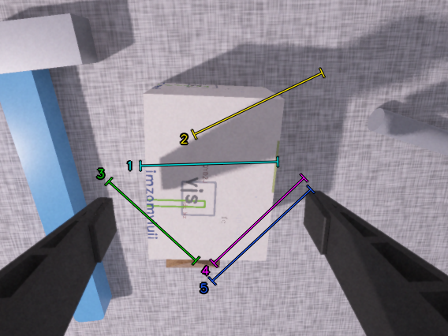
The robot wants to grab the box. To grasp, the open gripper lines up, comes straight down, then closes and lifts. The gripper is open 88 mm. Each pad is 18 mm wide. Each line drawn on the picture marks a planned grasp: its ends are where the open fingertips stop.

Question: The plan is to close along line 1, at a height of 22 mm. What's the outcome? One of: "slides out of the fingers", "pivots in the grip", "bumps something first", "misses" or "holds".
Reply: holds
